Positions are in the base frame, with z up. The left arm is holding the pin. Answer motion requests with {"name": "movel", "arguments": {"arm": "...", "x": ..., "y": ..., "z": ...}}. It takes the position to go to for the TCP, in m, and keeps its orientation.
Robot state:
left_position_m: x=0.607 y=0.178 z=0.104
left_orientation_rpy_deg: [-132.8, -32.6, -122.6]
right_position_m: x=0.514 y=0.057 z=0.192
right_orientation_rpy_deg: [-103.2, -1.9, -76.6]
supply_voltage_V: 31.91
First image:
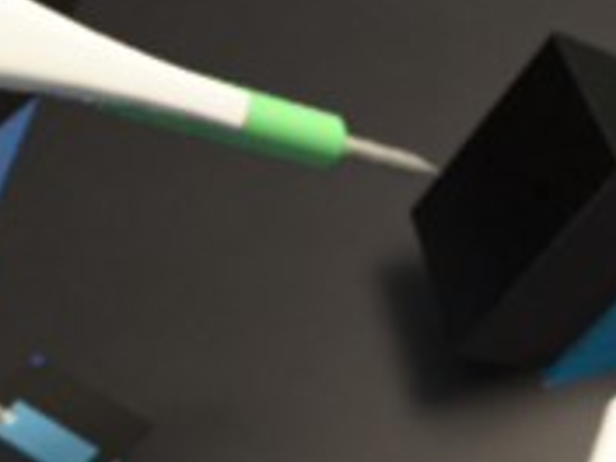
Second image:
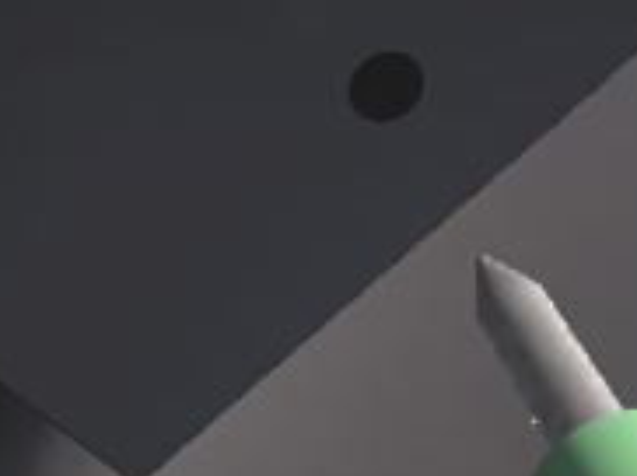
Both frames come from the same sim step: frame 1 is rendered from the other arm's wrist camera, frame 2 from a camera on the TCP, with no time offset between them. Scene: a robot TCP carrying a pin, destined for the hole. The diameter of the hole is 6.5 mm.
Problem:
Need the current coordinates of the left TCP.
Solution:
x=0.607 y=0.178 z=0.104
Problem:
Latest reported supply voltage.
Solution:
31.91 V
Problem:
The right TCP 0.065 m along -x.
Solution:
{"name": "movel", "arguments": {"arm": "right", "x": 0.449, "y": 0.057, "z": 0.192}}
